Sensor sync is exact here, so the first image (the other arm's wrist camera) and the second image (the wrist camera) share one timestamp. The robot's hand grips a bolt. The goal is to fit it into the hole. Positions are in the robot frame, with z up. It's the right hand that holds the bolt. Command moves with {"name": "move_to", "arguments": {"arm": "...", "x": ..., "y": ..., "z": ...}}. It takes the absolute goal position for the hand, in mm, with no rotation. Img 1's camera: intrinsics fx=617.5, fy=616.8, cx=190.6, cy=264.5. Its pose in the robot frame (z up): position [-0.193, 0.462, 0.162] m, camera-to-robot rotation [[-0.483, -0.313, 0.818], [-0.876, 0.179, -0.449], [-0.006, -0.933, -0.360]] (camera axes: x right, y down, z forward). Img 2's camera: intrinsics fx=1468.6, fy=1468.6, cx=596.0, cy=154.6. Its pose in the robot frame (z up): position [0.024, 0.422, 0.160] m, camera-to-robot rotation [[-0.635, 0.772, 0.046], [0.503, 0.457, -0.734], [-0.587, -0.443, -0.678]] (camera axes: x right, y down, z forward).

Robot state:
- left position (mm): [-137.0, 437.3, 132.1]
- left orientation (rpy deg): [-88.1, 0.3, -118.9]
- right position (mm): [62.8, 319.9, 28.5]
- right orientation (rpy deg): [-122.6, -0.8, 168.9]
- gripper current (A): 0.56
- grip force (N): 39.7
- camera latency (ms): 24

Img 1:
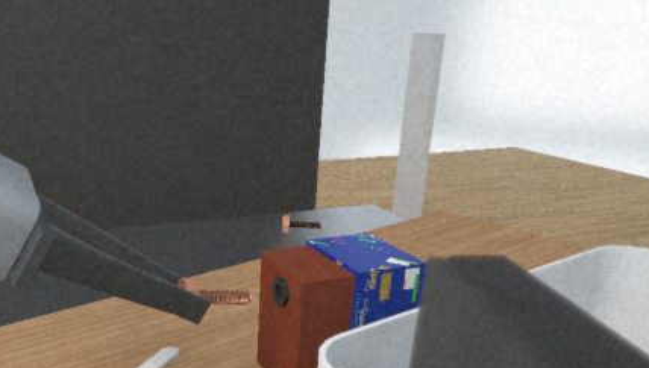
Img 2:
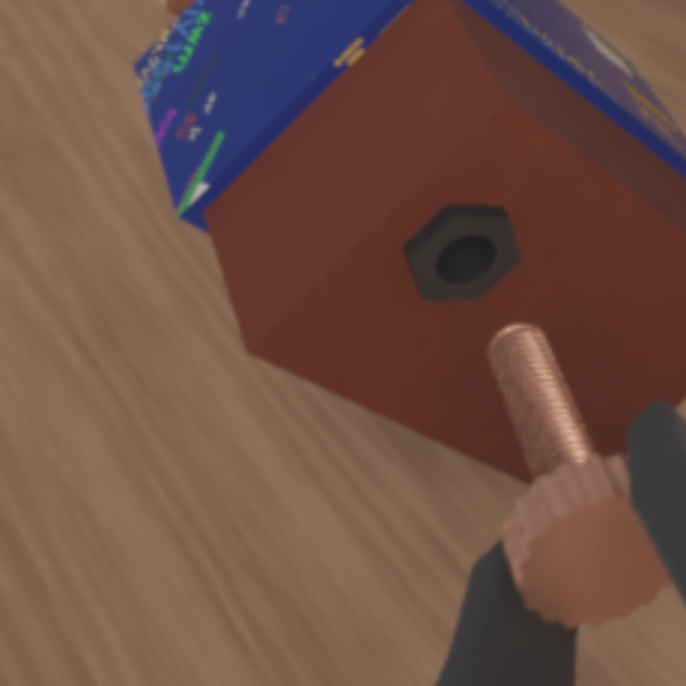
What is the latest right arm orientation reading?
[-122.6, -0.8, 168.9]
